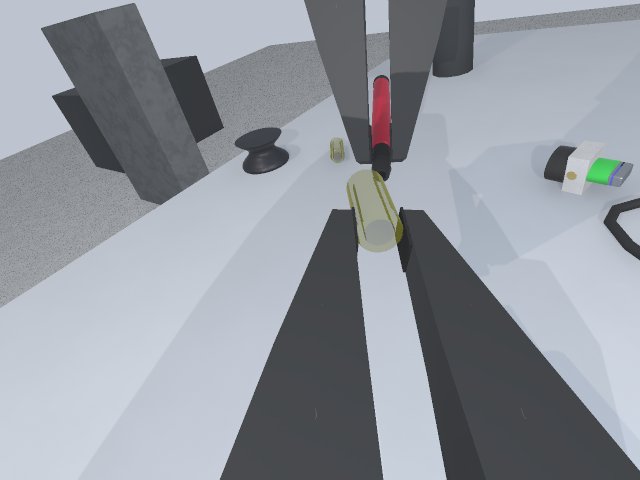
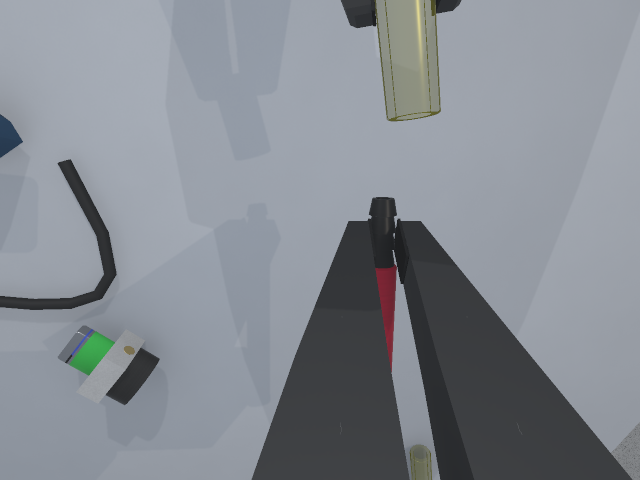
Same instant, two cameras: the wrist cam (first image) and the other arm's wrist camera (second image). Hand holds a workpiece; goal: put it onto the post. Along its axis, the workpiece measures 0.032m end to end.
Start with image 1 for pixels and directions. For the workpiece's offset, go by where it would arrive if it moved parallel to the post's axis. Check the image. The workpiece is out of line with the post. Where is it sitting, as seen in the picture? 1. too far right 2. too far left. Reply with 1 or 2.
2
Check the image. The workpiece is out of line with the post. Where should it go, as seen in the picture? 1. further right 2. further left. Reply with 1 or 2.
1
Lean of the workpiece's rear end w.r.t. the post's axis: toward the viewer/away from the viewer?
toward
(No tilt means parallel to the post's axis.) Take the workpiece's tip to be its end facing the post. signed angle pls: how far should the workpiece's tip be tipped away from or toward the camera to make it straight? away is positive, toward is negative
-10°
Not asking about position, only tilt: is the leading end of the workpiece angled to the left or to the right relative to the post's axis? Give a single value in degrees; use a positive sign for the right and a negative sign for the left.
-9
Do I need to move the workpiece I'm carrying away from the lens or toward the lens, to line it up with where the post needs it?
I need to move it away from the lens.
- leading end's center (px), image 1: (365, 186)
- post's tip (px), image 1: (381, 175)
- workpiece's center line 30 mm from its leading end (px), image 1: (378, 228)
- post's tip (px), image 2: (383, 198)
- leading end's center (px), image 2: (413, 116)
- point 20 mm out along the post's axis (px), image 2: (386, 130)
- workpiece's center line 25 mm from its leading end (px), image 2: (405, 7)
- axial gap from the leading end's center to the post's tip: 23.1 mm
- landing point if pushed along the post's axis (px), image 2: (408, 203)
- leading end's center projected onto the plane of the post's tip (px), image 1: (367, 154)
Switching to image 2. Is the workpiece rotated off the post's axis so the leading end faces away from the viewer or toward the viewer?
away
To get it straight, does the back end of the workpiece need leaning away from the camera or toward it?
Away from the camera
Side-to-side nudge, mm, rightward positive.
-7.3 mm
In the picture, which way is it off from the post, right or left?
right
